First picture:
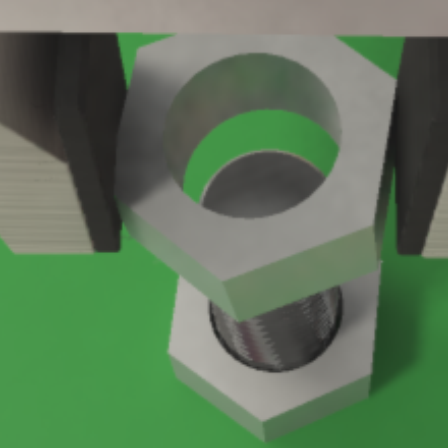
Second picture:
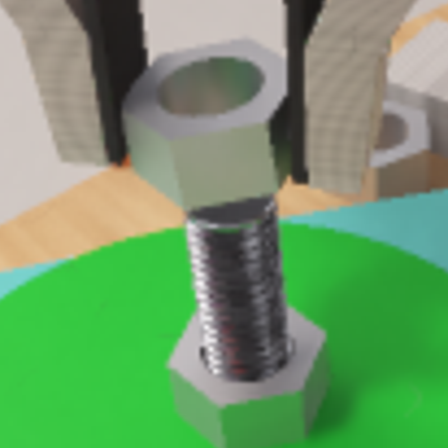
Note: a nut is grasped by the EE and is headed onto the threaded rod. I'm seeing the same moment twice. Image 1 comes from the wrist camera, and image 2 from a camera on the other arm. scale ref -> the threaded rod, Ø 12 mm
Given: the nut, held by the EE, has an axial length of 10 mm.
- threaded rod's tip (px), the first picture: (268, 214)
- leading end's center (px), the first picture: (265, 185)
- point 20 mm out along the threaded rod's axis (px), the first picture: (260, 118)
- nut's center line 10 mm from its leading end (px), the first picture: (252, 134)
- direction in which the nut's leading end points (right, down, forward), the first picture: [0.08, 0.42, 0.90]
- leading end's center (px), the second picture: (224, 156)
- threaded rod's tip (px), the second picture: (228, 196)
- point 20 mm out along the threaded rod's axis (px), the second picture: (211, 61)
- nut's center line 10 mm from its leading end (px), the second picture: (210, 87)
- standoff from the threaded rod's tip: 6 mm
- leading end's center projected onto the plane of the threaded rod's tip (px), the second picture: (228, 195)
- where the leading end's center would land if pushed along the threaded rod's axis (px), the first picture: (268, 211)
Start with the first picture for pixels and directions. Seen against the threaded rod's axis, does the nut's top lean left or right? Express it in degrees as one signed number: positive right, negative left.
-4
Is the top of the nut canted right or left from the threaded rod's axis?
left
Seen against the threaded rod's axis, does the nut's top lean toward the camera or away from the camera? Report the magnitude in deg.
1 degree away
